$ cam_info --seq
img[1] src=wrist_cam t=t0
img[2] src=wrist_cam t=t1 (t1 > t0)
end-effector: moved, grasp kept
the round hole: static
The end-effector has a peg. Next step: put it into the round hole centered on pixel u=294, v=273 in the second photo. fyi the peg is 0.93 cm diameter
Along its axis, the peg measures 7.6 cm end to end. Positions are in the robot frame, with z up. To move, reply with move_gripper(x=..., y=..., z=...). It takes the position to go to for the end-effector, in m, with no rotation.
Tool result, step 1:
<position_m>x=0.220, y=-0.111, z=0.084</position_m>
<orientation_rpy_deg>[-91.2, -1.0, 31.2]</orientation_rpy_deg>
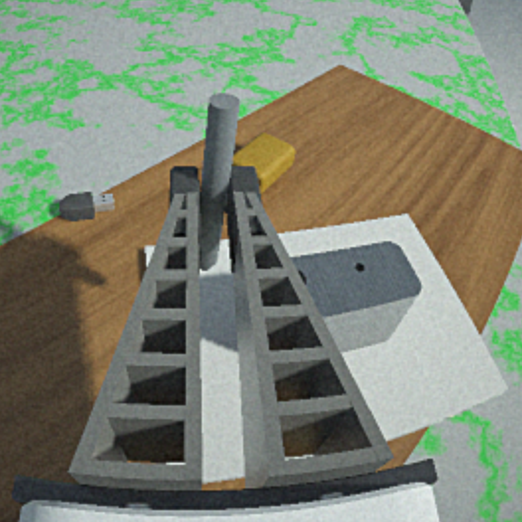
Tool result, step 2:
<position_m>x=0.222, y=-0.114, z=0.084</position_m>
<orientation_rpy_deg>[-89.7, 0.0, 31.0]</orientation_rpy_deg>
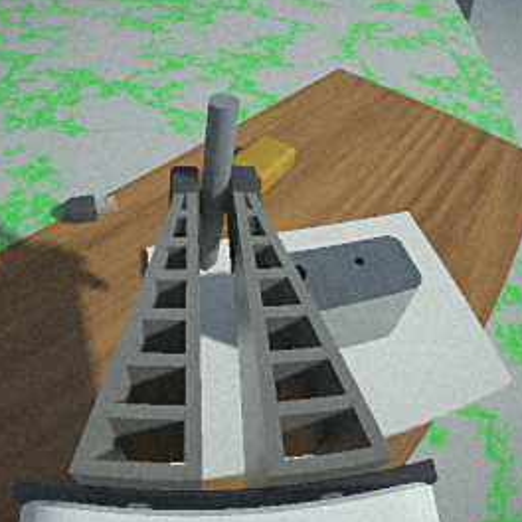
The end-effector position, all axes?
x=0.222, y=-0.114, z=0.084

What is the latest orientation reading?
[-89.7, 0.0, 31.0]

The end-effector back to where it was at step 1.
move_gripper(x=0.220, y=-0.111, z=0.084)

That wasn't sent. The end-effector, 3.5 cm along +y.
move_gripper(x=0.222, y=-0.079, z=0.084)
